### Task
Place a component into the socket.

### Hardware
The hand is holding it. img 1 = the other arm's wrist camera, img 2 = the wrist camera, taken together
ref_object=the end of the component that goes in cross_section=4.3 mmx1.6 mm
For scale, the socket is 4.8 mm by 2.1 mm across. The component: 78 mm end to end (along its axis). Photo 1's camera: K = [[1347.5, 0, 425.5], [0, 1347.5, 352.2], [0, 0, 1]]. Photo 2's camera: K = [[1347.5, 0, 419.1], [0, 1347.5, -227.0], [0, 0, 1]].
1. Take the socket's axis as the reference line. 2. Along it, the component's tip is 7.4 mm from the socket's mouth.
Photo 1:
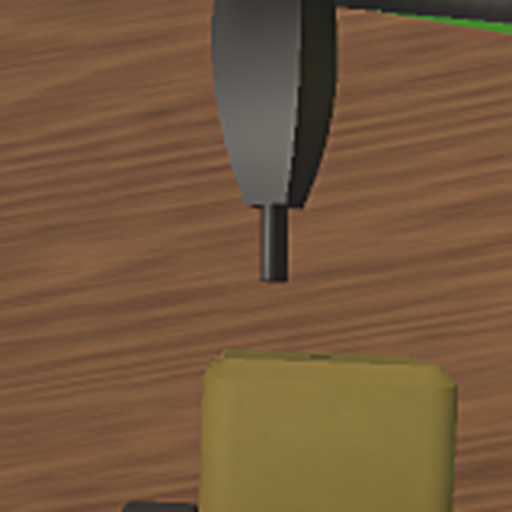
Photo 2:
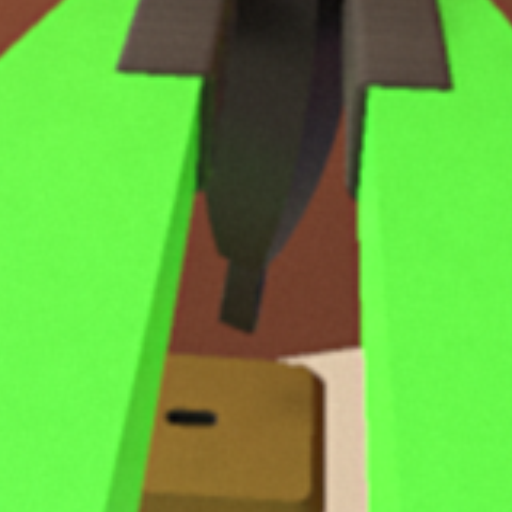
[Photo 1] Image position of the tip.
[274, 282]
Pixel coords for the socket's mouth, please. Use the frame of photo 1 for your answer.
[318, 355]
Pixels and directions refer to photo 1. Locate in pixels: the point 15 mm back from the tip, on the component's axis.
[275, 140]
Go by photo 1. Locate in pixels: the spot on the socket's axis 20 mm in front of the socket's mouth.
[326, 161]
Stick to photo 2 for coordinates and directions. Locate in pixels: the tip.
[237, 324]
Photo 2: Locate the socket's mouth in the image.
[191, 417]
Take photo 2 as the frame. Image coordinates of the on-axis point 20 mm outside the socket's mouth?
[210, 237]
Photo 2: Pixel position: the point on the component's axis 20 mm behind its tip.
[269, 144]
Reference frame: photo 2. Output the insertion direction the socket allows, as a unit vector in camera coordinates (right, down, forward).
[-0.12, 0.97, 0.21]
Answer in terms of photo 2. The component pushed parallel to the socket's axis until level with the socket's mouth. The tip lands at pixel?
[230, 388]
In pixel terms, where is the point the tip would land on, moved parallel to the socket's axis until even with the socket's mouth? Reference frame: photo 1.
[271, 352]
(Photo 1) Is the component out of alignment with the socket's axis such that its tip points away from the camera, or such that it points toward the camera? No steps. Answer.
Toward
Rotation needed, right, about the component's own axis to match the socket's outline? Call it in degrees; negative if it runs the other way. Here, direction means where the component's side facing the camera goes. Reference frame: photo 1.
26
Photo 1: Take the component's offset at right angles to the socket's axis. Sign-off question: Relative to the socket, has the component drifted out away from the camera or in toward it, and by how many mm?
Out away from the camera, 3.3 mm
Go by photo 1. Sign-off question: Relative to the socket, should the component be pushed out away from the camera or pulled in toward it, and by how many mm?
In toward the camera, 3.3 mm
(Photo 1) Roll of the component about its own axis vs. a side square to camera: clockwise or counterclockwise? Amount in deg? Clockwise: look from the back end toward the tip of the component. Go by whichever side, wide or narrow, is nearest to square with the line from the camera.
Unclear from this view: somewhere between 51° clockwise and 14° clockwise. A closer look or another angle would help.
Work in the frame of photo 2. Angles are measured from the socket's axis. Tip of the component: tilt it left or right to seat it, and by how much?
Right by 4°
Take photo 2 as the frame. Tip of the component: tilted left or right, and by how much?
Left by 4°
